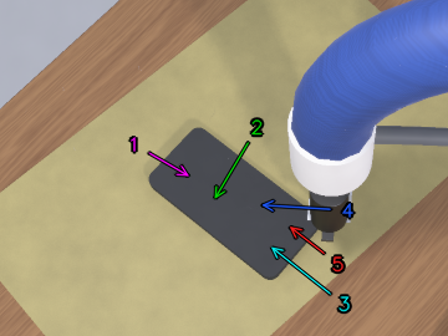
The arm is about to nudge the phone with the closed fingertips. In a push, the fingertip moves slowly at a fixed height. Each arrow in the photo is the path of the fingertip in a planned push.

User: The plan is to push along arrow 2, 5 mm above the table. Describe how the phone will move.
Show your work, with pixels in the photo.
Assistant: The push goes from [248, 142] to [215, 197].
In the photo, it goes mostly down.
The center of mass is at [233, 201].
The push's line passes left of the center of mass.
Pushing down, left of the center of mass, turns it counterclockwise.
Answer: It slides, and turns counterclockwise by about 25° (seen from above).
